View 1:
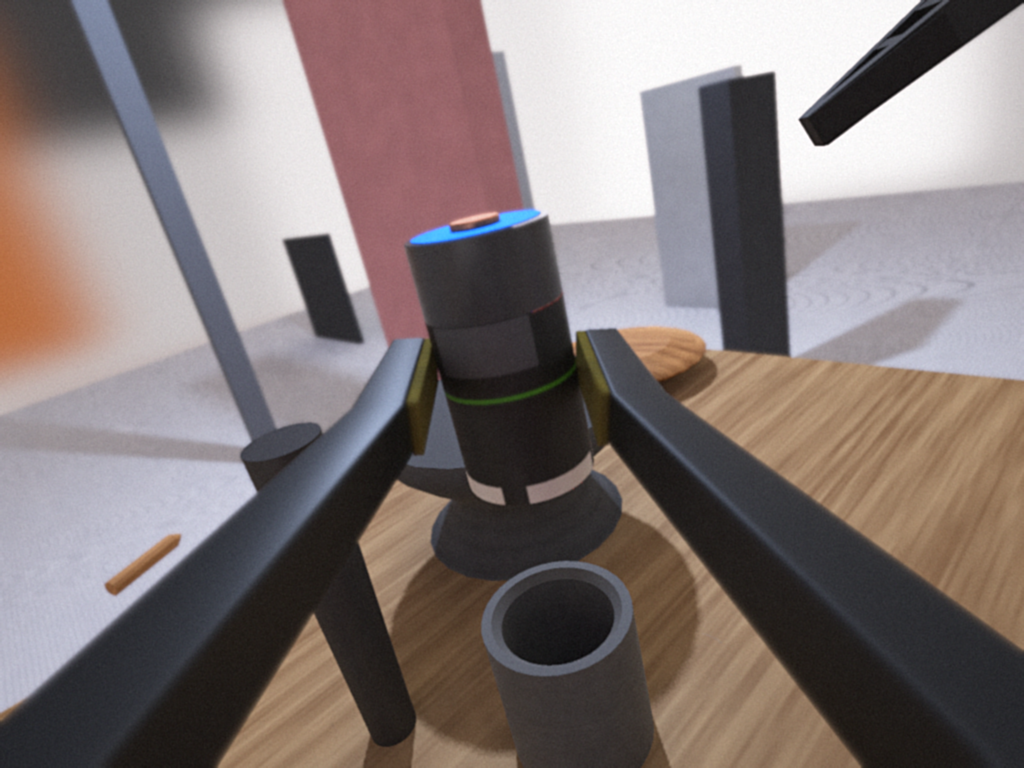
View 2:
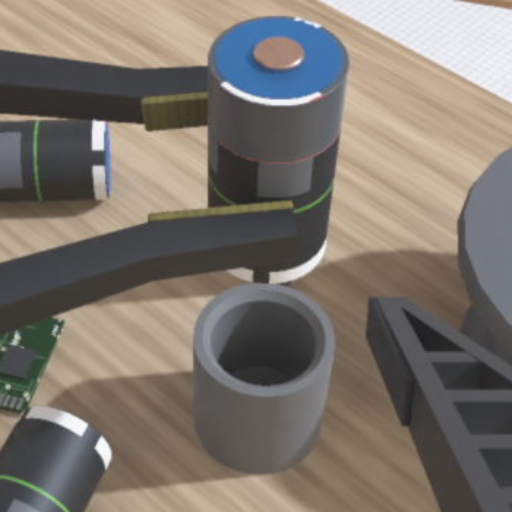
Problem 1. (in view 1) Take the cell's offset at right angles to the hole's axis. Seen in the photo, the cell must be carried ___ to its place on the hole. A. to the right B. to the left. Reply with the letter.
B
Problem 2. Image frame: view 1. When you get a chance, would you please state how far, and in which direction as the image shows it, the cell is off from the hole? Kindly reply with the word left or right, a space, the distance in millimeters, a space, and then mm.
right 2 mm
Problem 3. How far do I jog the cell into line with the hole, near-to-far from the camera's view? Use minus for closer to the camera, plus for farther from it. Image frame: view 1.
+2 mm
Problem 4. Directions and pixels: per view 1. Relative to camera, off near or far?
Near
